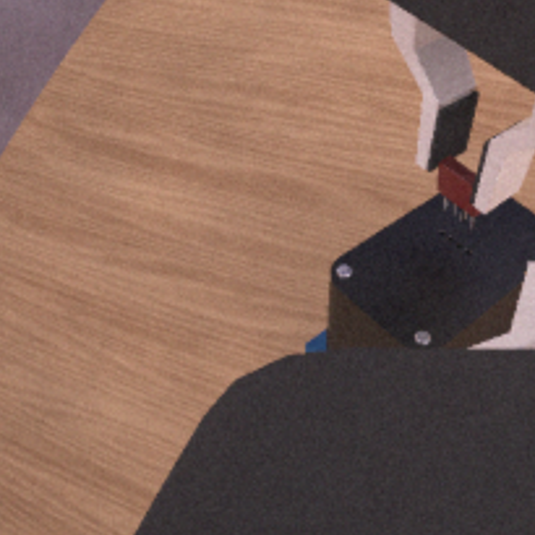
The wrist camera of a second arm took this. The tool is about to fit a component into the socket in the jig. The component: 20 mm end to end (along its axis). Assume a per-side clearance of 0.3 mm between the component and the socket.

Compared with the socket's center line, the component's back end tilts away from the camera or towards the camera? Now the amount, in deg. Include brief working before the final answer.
Tip at [458, 217]
10 mm back along its center line: [460, 195]
If it were straight, that would be at [464, 193]
The difference has a component of 2.5 px towards the camera
At about 2.28 px/mm, that's 2.5 / 2.28 = 1.1 mm
Its back end leans asin(1.1 / 10) = 6° that way, so its tip points away from the camera
=> 6° towards
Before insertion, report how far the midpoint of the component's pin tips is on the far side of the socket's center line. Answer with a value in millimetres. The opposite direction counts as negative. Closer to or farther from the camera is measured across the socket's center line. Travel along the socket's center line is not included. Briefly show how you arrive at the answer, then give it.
Tip at [458, 217], socket at [455, 242]
Gap along the axis ≈ 8.0 mm
Pushed straight in, it lands at [454, 235]
Its miss has a component of 6.1 px away from the camera
Scale that way ≈ 2.31 px/mm
Offset = 6.1 / 2.31 = 2.6 mm
=> +2.6
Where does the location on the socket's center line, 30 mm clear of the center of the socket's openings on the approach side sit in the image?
[473, 168]
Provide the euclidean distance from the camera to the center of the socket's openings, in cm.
24.2 cm
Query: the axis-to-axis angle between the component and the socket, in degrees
8
